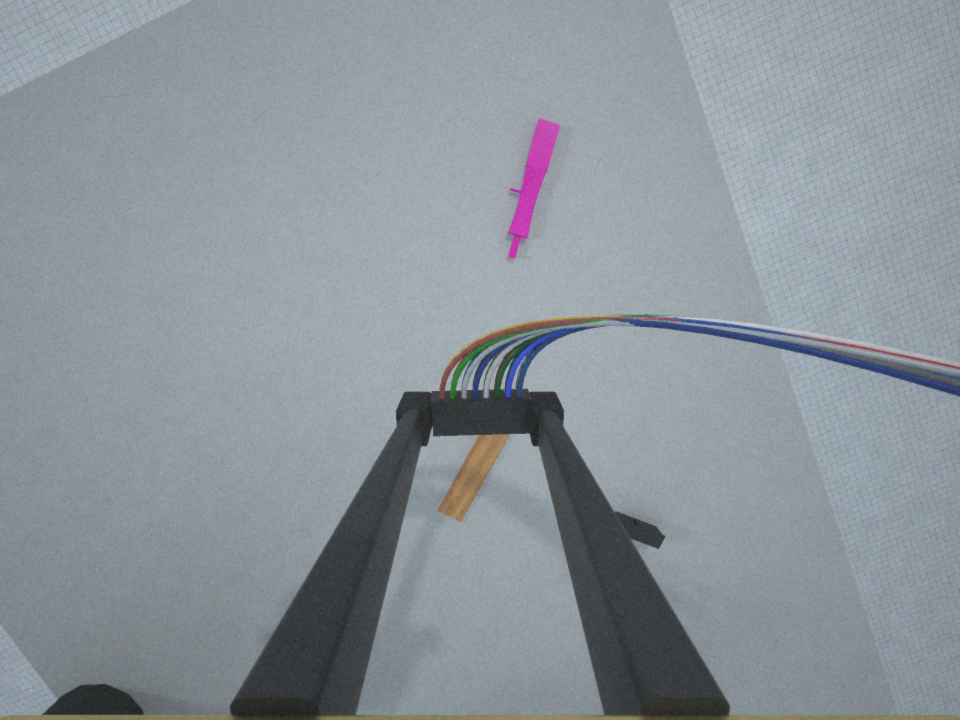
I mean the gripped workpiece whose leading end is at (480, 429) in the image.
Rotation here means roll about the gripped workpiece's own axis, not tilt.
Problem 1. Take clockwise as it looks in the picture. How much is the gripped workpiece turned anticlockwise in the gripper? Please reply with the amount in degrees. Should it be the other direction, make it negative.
2
